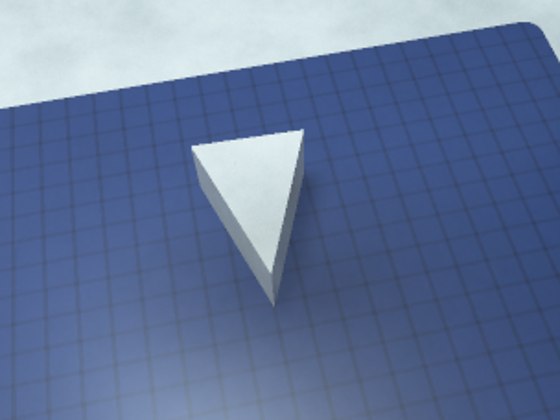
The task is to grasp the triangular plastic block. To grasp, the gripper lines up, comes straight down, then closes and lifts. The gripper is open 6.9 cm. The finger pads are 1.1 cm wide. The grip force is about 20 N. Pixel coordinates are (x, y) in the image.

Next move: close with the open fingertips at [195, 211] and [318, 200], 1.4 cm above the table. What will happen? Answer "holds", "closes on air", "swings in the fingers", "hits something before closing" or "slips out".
holds
